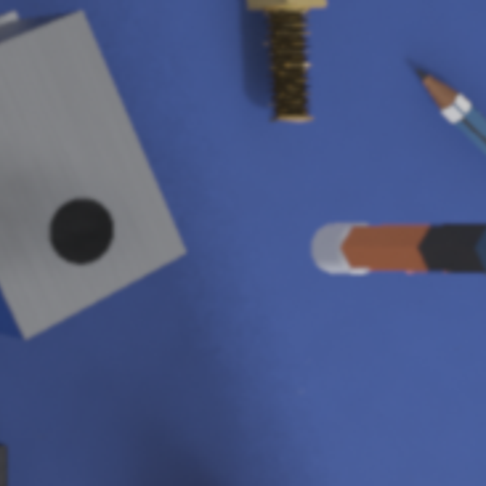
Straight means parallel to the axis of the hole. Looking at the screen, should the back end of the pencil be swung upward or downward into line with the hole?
downward
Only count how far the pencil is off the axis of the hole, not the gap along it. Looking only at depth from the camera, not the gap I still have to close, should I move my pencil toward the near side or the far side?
Toward the near side.
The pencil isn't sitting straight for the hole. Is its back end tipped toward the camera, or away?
Toward
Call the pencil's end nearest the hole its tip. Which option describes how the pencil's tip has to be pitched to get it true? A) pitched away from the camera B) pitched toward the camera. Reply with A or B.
B
